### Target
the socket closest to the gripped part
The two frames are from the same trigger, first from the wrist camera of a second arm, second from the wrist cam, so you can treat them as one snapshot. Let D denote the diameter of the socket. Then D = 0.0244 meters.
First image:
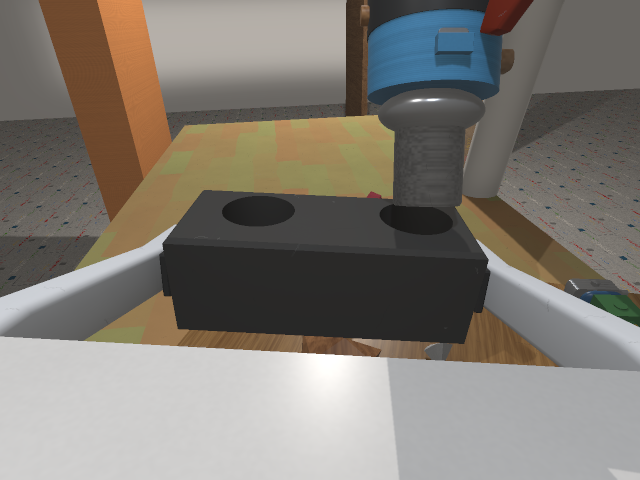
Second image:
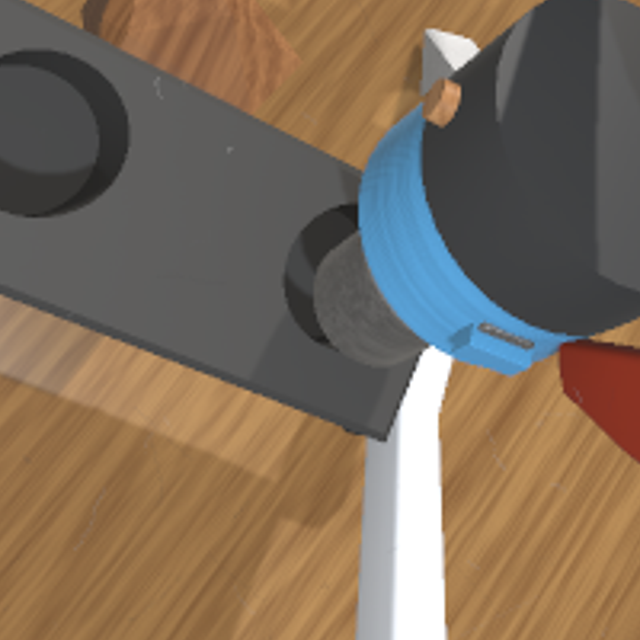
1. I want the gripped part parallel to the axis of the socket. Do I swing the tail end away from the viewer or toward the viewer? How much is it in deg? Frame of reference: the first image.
toward, 20°
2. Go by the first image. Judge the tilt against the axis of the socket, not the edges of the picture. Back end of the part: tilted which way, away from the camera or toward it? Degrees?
Away from the camera, 20°
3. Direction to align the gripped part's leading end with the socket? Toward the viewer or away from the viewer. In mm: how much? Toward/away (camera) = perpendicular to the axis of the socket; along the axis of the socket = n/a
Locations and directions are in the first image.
away, 2.7 mm
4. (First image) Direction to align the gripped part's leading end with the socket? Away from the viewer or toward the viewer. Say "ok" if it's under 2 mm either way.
away
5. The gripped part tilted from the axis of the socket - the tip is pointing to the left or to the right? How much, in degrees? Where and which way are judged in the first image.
right, 8°
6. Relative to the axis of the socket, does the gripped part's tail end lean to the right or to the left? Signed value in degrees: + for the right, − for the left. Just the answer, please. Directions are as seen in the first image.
-8
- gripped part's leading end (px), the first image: (426, 205)
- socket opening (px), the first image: (415, 217)
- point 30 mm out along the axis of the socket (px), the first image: (431, 127)
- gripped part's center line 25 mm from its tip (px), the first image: (429, 125)
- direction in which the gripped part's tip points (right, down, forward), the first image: [0.00, 0.99, 0.14]
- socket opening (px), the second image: (356, 277)
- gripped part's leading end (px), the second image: (372, 302)
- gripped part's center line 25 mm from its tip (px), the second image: (452, 252)
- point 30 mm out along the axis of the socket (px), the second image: (434, 287)
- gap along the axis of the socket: 6.2 mm
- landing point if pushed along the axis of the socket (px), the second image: (357, 300)
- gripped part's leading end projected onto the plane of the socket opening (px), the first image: (423, 222)
